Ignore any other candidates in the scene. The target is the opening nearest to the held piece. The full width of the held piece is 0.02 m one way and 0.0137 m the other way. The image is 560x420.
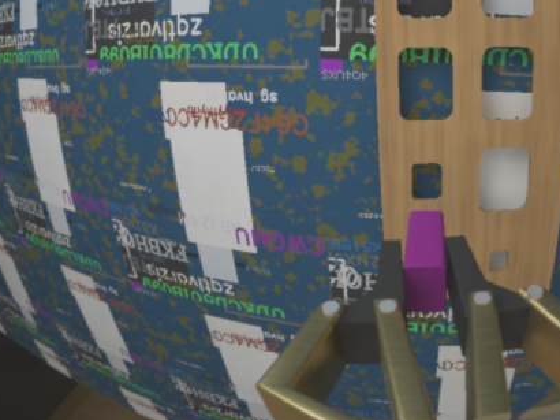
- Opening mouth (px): (426, 182)
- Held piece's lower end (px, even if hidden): (426, 231)
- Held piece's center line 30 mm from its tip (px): (425, 275)
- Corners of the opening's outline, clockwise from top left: (411, 163), (442, 162), (442, 201), (412, 201)
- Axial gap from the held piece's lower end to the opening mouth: 5.79 cm
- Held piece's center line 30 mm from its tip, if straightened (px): (425, 275)

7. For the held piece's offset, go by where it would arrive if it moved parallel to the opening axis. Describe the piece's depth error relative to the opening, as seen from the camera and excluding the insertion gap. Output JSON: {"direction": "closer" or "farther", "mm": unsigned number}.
{"direction": "closer", "mm": 2.8}
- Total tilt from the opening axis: 0°
